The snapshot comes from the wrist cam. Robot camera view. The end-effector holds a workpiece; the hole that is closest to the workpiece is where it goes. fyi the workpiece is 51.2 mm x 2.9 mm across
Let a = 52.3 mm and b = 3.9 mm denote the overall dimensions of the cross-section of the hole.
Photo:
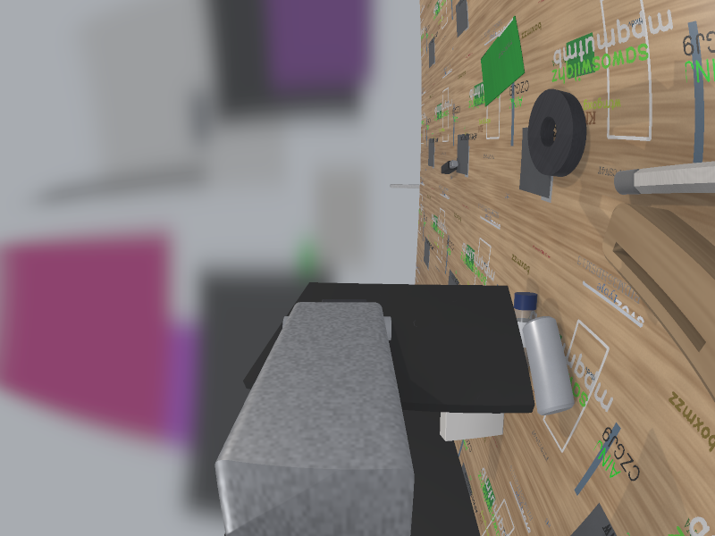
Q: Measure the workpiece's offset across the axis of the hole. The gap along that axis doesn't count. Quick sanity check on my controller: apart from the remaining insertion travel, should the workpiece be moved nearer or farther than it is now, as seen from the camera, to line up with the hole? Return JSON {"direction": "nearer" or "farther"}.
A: {"direction": "nearer"}

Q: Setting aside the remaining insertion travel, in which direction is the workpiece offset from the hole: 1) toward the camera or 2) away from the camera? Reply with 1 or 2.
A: 2

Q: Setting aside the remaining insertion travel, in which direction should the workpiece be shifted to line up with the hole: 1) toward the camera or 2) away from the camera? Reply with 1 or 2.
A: 1

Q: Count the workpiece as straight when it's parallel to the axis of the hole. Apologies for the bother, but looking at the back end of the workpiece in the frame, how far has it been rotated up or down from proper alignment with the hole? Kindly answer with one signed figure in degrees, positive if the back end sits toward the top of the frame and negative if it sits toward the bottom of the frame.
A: +3°

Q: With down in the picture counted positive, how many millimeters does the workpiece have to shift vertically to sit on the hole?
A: -11 mm

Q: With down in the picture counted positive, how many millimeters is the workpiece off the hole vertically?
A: 11 mm

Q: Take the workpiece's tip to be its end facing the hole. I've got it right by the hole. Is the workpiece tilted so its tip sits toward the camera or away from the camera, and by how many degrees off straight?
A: Tip toward the camera, 15°

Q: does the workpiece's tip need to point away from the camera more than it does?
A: yes
